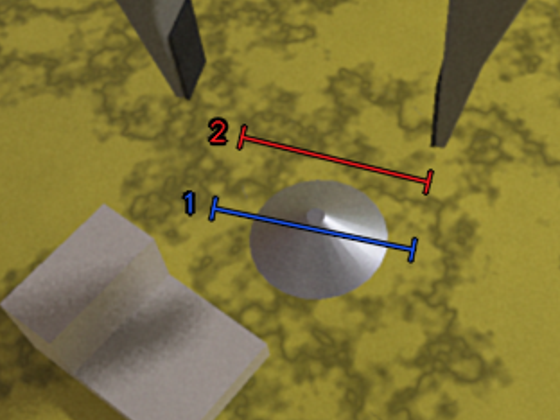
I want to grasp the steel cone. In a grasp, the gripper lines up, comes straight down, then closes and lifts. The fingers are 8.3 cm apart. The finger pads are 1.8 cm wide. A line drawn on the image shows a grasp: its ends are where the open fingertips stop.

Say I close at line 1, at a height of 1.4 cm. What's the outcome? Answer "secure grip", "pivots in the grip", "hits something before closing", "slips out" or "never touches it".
slips out
